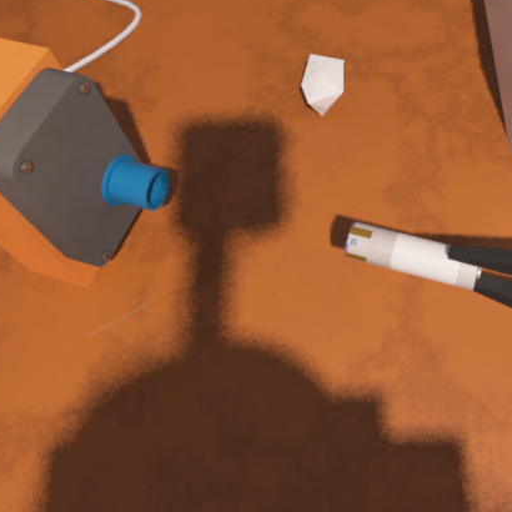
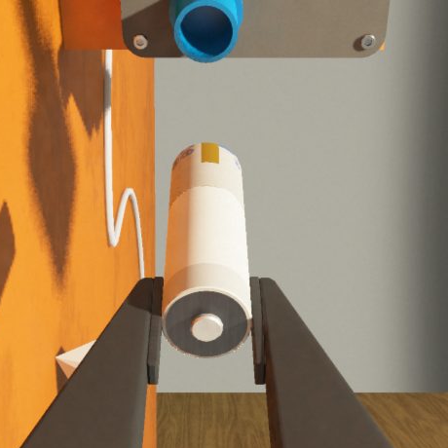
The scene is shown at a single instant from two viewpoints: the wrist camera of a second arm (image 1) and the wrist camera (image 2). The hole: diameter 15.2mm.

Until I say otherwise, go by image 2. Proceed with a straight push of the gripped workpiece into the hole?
Yes. It's lined up and straight, so push it straight in.
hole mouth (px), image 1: [157, 189]
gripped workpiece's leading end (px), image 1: [350, 239]
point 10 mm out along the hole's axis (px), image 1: [179, 195]
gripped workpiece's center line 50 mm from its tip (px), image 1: [477, 271]
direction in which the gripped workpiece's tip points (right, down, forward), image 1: [-0.96, -0.21, 0.21]
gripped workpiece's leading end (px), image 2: [206, 173]
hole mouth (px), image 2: [206, 32]
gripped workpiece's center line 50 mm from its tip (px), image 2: [206, 324]
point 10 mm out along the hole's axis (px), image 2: [206, 44]
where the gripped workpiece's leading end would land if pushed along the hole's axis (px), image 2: [206, 31]
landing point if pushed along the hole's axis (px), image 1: [157, 190]
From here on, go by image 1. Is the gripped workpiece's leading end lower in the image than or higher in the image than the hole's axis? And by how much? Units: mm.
lower, 0.1 mm
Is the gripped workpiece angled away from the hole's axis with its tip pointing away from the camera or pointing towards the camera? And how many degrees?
0°
